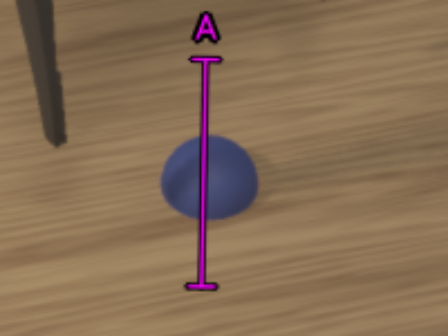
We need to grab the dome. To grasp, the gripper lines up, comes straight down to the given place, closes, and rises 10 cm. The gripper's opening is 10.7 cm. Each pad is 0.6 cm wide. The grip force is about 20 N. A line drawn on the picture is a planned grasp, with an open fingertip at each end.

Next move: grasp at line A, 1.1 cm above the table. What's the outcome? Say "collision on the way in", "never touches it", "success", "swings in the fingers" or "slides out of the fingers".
slides out of the fingers
